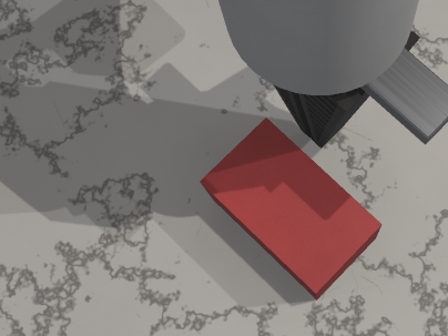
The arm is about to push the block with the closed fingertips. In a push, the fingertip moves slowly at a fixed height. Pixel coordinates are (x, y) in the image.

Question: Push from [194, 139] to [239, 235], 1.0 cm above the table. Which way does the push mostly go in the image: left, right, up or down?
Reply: down

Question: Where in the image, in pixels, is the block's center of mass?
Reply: [292, 211]

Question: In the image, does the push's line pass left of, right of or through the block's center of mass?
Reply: Left of it

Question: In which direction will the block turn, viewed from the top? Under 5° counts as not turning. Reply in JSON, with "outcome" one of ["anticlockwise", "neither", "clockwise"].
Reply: {"outcome": "anticlockwise"}
